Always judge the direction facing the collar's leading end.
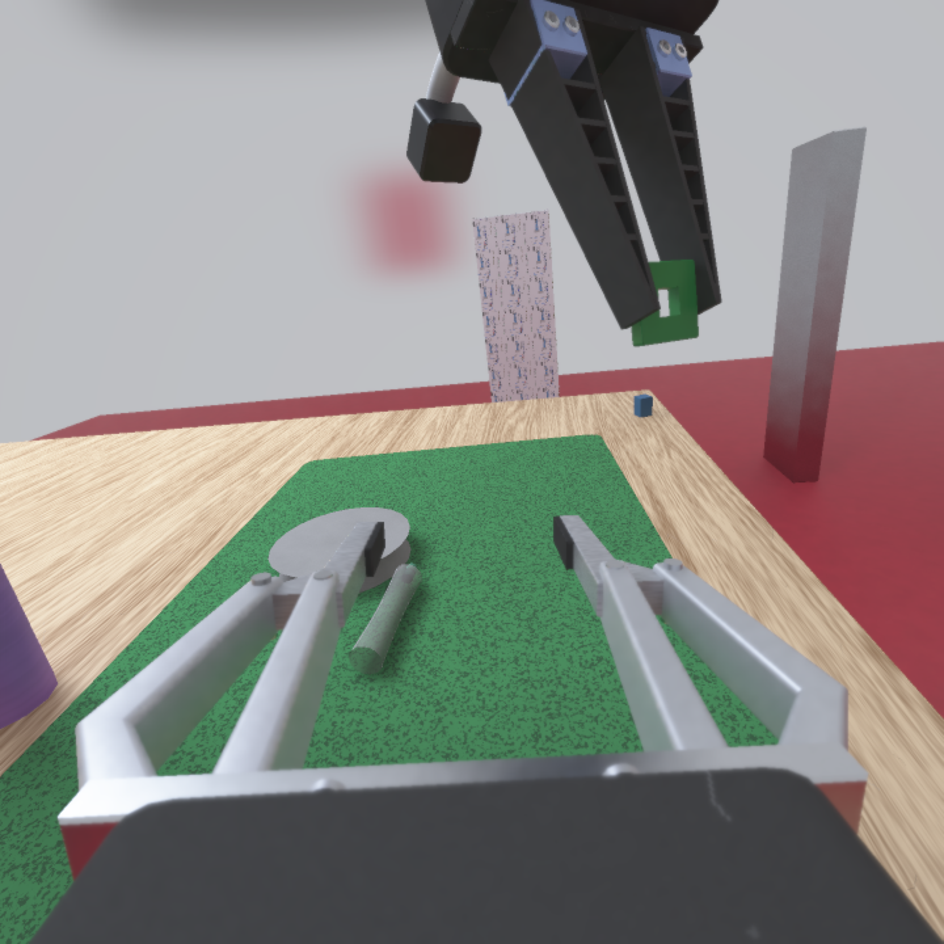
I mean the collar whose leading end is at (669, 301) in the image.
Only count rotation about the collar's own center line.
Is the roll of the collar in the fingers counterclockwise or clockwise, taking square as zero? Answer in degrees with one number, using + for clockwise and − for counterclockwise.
0
